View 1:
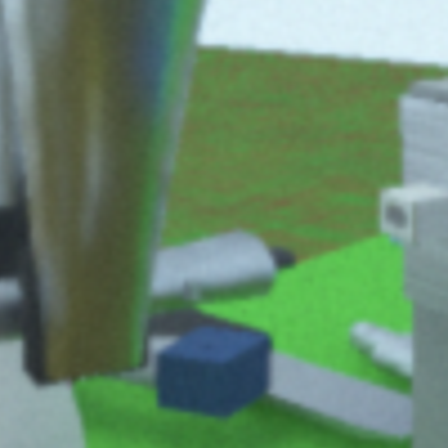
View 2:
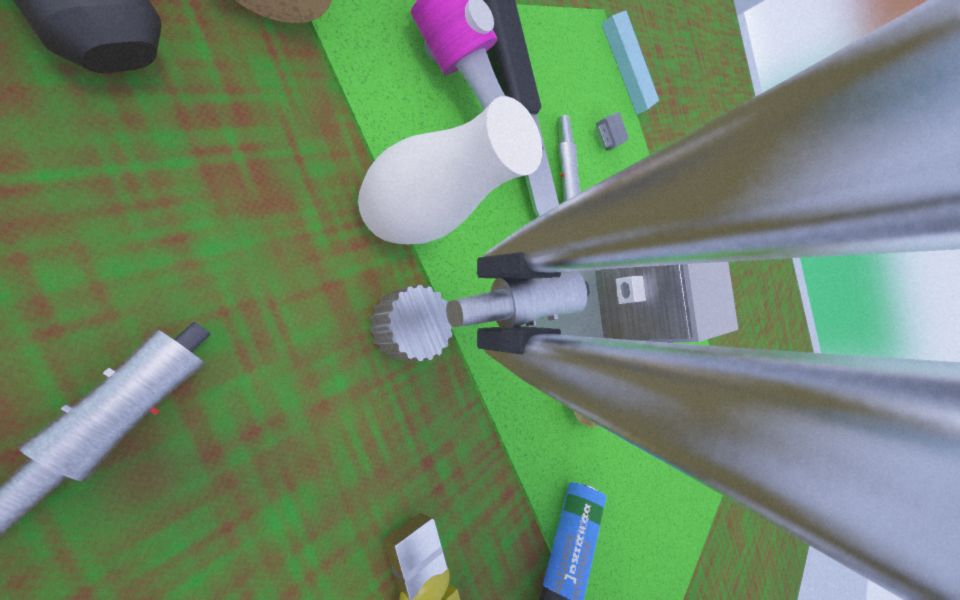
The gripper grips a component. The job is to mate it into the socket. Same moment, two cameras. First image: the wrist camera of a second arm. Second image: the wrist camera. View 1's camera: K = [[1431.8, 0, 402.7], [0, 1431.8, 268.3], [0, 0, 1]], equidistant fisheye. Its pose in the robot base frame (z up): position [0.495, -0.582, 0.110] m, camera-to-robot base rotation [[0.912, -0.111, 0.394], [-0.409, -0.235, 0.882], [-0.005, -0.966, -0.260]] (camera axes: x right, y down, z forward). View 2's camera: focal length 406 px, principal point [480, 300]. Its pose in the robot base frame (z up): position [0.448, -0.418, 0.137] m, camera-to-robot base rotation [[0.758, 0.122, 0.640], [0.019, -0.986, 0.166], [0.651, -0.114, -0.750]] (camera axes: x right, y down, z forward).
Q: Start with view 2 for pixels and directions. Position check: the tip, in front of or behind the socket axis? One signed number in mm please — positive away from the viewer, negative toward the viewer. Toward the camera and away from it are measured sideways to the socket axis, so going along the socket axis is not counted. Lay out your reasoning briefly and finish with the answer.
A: View 2: tip at [585, 288], socket at [625, 290]
View 1: tip at [285, 257], socket at [396, 217]
Let g be the gap along the axis, d the offset away from view 2's camera, and s the offset downward in view 2
s ≈ -1.5 mm
In view 2 it looks 12.3 mm out along the axis: 0.49 g + 0.87 d + 0.01 s = 12.3
In view 1 it looks 16.8 mm out along the axis: 0.84 g + 0.18 d - 0.51 s = 16.8
Solving: g = 18.3 mm, d = 3.9 mm
Answer: 3.9
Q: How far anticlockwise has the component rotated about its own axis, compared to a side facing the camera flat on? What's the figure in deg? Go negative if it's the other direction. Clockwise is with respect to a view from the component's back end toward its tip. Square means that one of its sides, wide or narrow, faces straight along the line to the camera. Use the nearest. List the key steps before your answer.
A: Across its tip, its midline runs from [584, 280] to [587, 296]
Square to the camera, that would run from [584, 281] to [587, 296]
So it's rolled about 1° clockwise
Answer: -1
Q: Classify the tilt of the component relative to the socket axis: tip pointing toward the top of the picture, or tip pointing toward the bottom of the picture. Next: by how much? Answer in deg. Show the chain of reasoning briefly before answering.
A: Tip at [585, 288]
50 mm back along its center line: [474, 309]
If it were straight, that would be at [472, 295]
The difference has a component of 14.4 px toward the bottom of the picture
At about 3.93 px/mm, that's 14.4 / 3.93 = 3.7 mm
Its back end leans asin(3.7 / 50) = 4° that way, so its tip points toward the top of the picture
Answer: Up, 4 degrees
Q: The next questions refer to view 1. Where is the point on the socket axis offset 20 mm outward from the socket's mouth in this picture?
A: [280, 235]
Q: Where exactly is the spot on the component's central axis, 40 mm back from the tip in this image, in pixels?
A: [35, 305]
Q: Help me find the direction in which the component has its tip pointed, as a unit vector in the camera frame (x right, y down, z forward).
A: [0.78, -0.16, 0.60]
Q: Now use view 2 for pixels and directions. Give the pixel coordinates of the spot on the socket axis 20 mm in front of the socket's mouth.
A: [593, 292]
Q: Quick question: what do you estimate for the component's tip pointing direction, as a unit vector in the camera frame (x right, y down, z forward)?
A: [0.74, -0.13, 0.66]
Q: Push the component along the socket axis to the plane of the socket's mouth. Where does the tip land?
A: [614, 286]
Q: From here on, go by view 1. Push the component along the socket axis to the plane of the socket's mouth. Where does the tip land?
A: [389, 239]
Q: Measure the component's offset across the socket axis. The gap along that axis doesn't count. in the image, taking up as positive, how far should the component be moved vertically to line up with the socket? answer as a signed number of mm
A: +3.2 mm
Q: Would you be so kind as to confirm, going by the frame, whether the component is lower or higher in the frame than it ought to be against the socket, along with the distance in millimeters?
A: Lower, 3.2 mm
